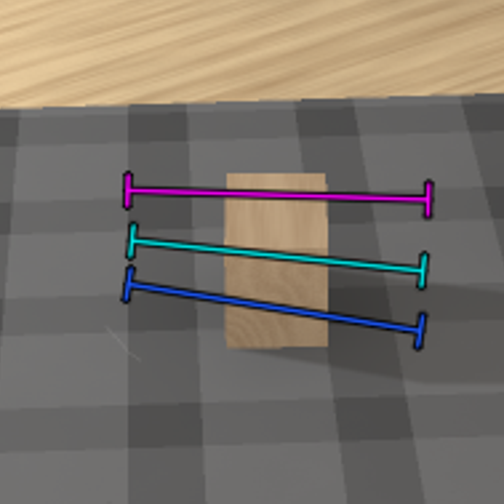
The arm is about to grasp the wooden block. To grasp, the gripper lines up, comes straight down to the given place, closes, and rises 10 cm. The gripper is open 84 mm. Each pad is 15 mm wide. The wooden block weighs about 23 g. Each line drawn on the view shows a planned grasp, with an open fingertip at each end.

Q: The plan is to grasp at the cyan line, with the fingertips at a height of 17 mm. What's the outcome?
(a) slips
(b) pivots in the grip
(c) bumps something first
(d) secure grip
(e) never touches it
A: d
